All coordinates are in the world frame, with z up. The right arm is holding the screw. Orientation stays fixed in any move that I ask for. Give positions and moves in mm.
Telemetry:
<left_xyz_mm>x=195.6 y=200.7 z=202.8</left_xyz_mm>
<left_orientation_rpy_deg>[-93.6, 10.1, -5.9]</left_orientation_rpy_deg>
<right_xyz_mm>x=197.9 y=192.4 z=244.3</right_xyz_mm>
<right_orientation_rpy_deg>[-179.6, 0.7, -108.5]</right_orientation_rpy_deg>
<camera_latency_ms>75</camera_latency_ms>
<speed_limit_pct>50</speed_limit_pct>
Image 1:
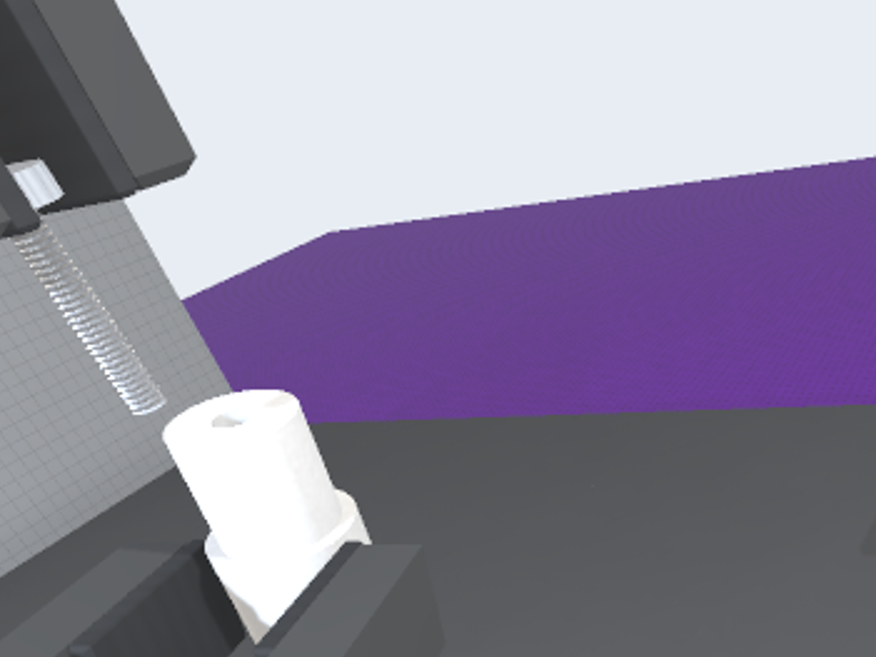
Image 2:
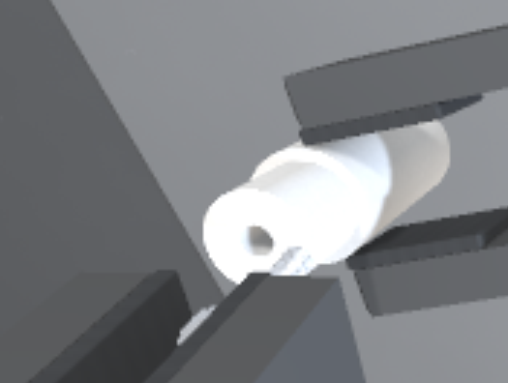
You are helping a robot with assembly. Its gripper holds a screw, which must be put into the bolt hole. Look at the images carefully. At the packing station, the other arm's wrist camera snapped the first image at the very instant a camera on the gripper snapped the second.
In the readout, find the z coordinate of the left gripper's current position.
202.8 mm
